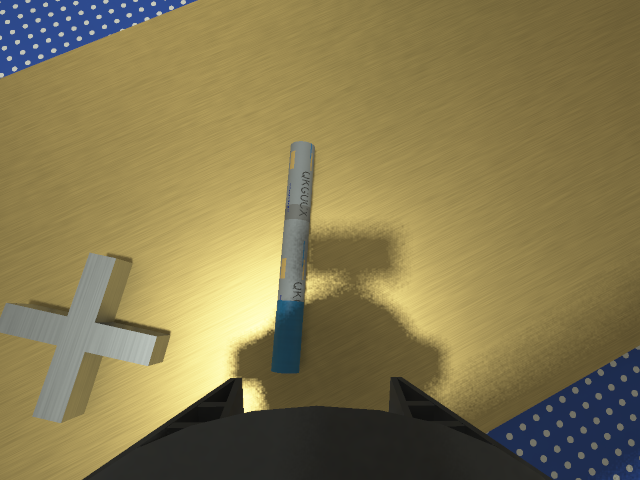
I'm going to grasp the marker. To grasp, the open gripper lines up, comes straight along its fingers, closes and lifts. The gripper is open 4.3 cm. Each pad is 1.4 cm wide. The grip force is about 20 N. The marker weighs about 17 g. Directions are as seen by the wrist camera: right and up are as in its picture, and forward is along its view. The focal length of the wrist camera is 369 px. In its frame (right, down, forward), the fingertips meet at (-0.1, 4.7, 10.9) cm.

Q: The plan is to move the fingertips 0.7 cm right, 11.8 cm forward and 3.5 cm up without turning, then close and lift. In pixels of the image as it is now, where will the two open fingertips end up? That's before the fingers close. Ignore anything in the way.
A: (294, 258) and (364, 258)

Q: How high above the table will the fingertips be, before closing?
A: 0.8 cm

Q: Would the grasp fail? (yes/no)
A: yes
